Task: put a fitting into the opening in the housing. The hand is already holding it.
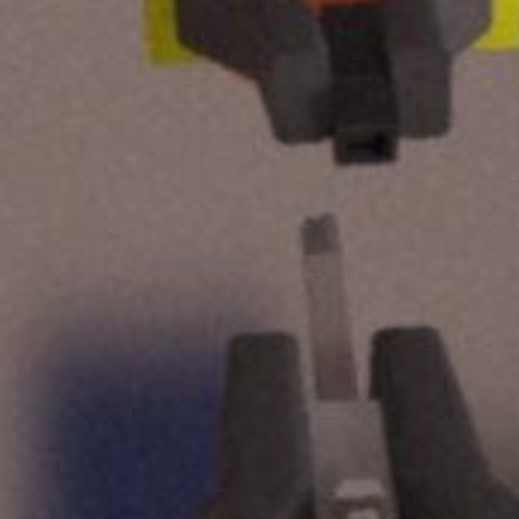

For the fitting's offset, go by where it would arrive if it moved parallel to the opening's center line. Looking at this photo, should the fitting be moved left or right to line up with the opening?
It should be moved right.
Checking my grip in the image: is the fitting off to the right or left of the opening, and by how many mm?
Left, 7.7 mm
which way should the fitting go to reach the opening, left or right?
right
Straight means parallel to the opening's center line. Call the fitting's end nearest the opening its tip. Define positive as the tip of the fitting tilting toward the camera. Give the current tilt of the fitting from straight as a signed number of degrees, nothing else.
3
